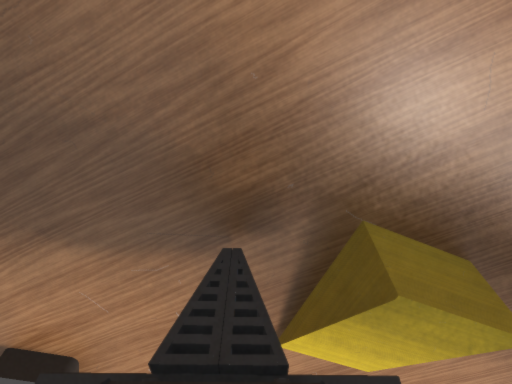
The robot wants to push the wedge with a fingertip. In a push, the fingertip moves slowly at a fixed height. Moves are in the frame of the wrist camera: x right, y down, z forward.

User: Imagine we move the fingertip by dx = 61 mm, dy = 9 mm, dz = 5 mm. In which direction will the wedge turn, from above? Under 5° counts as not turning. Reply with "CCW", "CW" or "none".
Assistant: CW

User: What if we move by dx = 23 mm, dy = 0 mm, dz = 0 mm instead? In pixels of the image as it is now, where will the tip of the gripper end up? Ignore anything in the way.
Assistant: [287, 255]

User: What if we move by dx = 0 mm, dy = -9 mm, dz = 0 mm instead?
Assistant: [232, 235]
